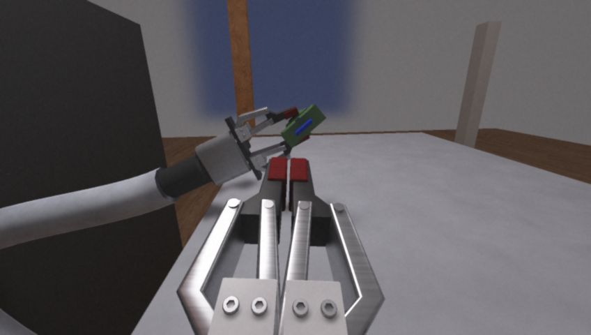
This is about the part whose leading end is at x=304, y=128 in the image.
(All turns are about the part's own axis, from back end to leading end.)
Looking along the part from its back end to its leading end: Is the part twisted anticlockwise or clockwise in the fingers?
clockwise

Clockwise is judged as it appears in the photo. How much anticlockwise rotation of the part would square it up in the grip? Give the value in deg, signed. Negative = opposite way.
-16.6

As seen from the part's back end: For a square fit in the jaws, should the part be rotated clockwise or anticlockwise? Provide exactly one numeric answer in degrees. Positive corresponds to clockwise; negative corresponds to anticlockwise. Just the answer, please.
-16.6

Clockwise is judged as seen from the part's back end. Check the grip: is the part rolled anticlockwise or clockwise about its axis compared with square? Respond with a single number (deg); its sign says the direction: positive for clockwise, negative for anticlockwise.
16.6
